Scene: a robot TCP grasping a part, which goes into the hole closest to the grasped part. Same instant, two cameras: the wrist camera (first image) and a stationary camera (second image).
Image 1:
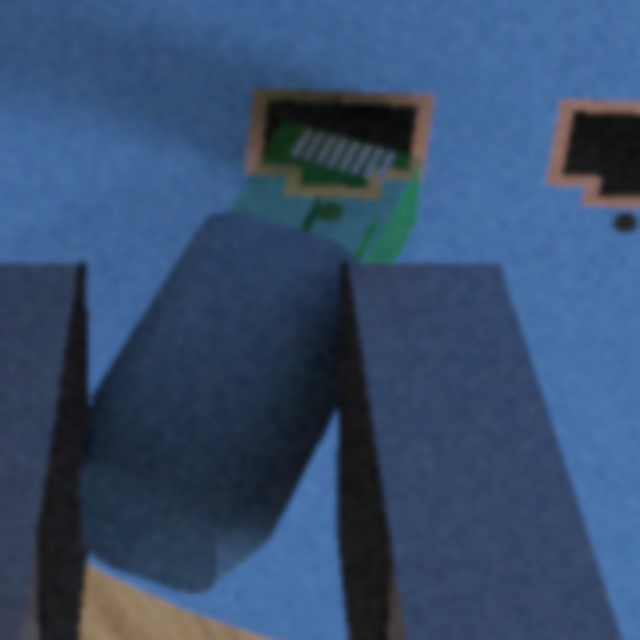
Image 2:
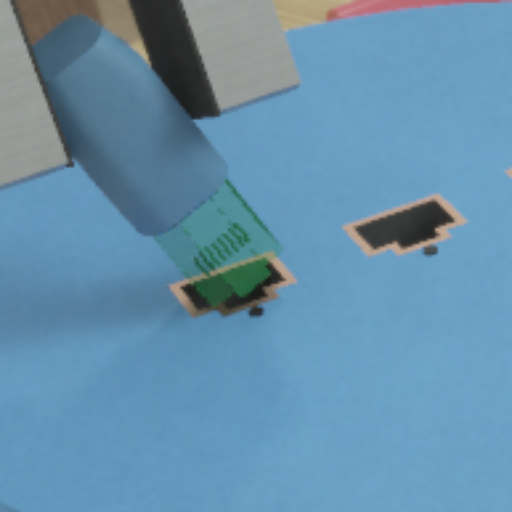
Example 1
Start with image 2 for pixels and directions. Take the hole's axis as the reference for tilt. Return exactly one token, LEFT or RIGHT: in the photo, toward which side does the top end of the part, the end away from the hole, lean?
LEFT
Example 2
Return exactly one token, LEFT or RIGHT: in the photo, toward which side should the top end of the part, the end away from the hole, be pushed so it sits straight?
RIGHT
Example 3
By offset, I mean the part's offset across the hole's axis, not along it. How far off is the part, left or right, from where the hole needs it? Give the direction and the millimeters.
1.3 mm right
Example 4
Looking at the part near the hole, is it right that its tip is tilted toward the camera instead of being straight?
No
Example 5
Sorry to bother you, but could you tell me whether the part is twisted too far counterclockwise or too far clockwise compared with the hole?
Counterclockwise
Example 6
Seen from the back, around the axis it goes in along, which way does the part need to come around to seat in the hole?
Clockwise
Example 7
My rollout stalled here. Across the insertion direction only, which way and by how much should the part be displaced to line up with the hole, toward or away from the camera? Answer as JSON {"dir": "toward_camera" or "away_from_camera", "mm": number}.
{"dir": "away_from_camera", "mm": 1.1}
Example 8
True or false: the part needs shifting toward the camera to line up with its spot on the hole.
False
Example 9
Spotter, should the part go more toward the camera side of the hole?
No
